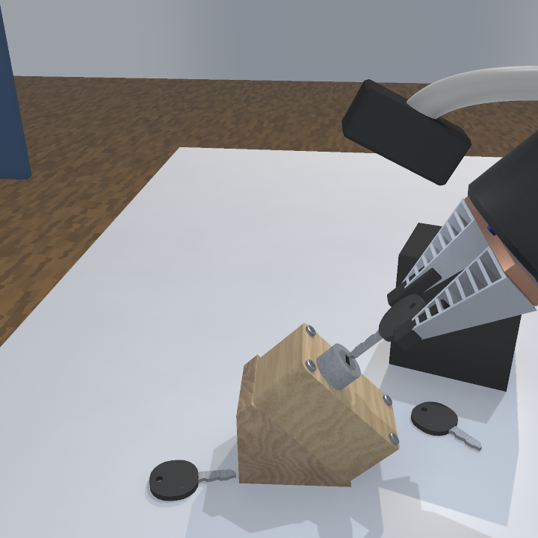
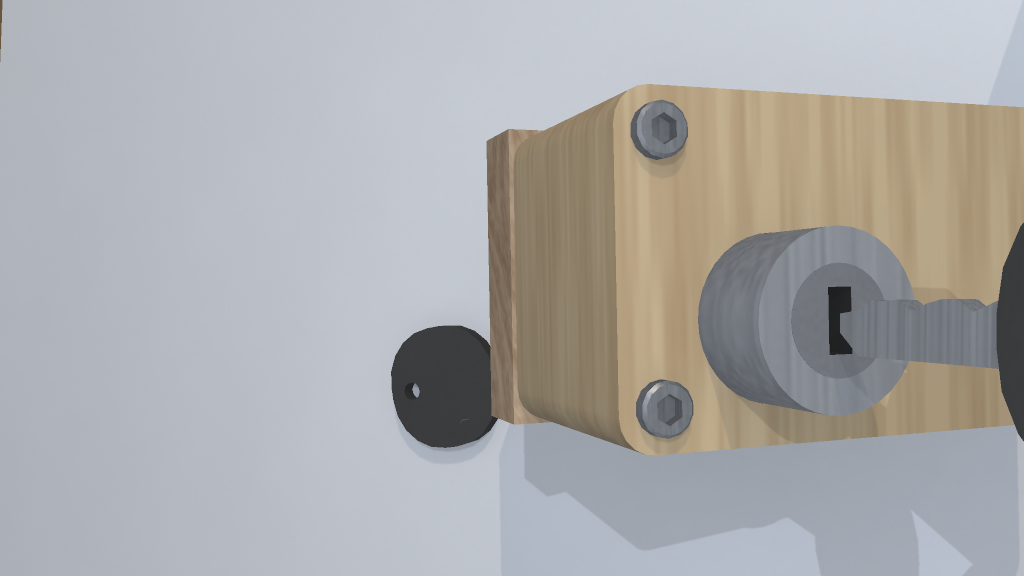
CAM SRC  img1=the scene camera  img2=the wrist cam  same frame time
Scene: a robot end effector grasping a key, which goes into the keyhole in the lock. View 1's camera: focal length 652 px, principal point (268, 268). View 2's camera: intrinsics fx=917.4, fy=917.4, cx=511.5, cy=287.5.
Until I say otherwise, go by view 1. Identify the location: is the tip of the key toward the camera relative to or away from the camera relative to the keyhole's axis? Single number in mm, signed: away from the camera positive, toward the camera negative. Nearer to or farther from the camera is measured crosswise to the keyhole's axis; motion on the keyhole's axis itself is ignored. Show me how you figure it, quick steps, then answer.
View 1: tip at (350, 356), keyhole at (347, 360)
View 2: tip at (849, 323), keyhole at (840, 320)
Let g be the gap along the axis, d the offset away from view 1's camera, and s the offset downward in view 1
s ≈ -0.7 mm
In view 1 it looks 2.2 mm out along the axis: 0.94 g + 0.35 d = 2.2
In view 2 it looks 0.2 mm across the axis (down is positive): -0.9 d + 0.44 s = 0.2
Solving: g = 2.6 mm, d = -0.6 mm
Answer: -0.6
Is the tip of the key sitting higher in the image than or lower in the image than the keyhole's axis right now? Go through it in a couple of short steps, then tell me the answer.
Tip at (350, 356), keyhole at (347, 360)
Gap along the axis ≈ 2.6 mm
Pushed straight in, it lands at (346, 359)
Its miss has a component of 1.4 px up in the image
Scale that way ≈ 1.96 px/mm
Offset = 1.4 / 1.96 = 0.7 mm
Answer: Higher
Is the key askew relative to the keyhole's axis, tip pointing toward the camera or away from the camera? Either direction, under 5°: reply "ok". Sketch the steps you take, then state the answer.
Tip at (350, 356)
30 mm back along its center line: (395, 322)
If it were straight, that would be at (395, 322)
The difference has a component of 0.0 px toward the camera
At about 0.54 px/mm, that's 0.0 / 0.54 = 0.0 mm
Its back end leans asin(0.0 / 30) = 0° that way
Answer: ok
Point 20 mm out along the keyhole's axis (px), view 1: (377, 338)
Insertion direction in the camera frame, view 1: [-0.71, 0.61, 0.36]
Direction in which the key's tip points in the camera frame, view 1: [-0.70, 0.61, 0.36]
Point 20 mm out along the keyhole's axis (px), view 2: (988, 325)
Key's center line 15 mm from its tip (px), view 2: (958, 327)
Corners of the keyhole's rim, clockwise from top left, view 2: (827, 286), (851, 286), (852, 353), (829, 355)
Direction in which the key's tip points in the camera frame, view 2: [-0.32, 0.01, 0.95]
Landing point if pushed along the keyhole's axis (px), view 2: (833, 322)
